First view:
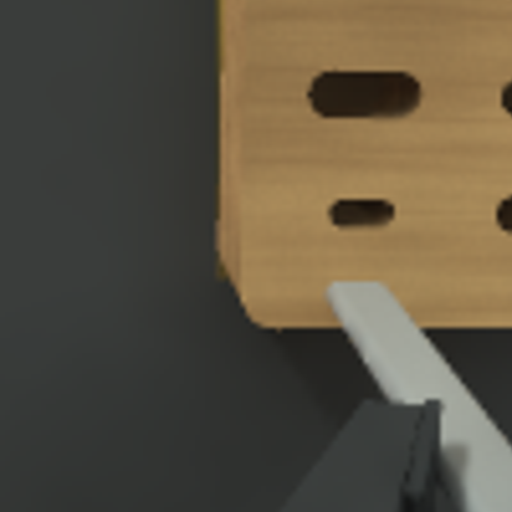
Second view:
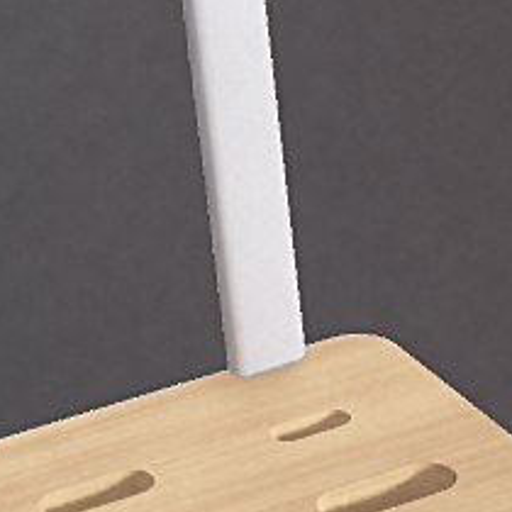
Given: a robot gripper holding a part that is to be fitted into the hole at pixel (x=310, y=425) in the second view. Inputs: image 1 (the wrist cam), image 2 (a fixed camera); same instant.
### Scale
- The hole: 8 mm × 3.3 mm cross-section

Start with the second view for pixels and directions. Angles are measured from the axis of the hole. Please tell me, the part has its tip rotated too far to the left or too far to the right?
Too far to the right.

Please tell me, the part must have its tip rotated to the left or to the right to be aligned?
To the left.

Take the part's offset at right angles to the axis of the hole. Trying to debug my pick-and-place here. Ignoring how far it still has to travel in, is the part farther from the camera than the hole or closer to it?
Farther

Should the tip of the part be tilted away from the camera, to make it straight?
Yes

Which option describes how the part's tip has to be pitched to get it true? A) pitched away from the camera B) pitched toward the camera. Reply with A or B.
A

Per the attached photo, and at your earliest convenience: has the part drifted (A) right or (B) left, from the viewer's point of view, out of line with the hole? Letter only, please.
B

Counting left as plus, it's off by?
3.7 mm

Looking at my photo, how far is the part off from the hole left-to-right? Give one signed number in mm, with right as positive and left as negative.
-3.7 mm
